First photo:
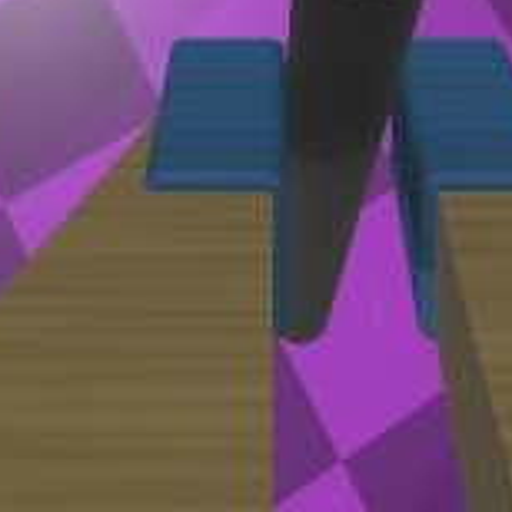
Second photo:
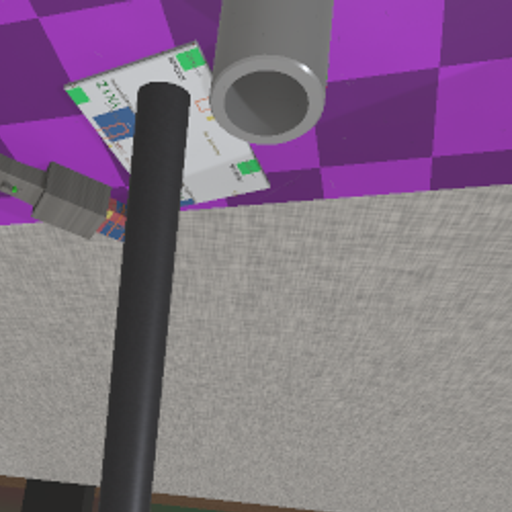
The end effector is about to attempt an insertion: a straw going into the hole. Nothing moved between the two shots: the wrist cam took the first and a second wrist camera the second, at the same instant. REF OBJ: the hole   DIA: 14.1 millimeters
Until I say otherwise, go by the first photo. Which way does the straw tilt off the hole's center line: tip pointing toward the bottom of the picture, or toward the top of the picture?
Down
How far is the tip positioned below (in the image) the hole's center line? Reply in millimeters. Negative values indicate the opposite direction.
-1.5
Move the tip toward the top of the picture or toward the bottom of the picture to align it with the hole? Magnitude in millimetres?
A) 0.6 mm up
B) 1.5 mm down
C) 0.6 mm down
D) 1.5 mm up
B
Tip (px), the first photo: (299,311)
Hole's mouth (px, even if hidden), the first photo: (184,322)
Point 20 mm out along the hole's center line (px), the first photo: (189,343)
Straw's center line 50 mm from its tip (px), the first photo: (314,230)
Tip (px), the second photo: (164,95)
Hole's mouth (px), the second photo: (265,105)
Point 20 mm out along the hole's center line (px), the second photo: (254,209)
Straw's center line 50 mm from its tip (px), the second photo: (134,401)
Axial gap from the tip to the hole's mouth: 2.3 mm
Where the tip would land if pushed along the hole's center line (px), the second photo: (165,84)
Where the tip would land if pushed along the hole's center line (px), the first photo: (297,309)
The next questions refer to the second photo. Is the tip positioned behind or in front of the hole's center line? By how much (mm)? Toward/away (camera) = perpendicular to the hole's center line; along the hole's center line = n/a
In front, 1.6 mm
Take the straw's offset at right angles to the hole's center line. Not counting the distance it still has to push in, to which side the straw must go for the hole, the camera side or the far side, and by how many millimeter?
To the far side, 1.6 mm.
